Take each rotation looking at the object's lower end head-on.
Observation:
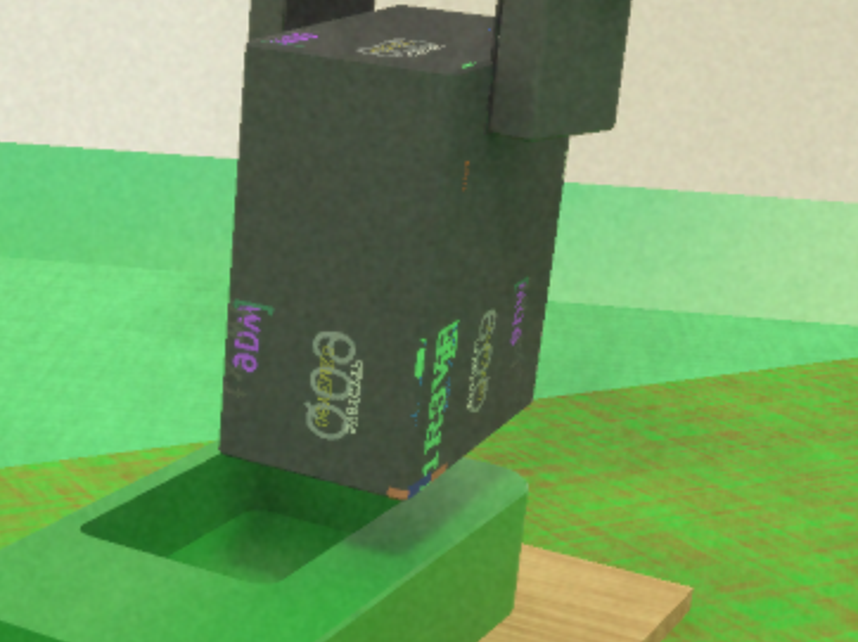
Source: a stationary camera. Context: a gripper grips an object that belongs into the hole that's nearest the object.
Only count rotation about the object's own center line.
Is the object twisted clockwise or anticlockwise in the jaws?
clockwise

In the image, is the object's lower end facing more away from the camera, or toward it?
away
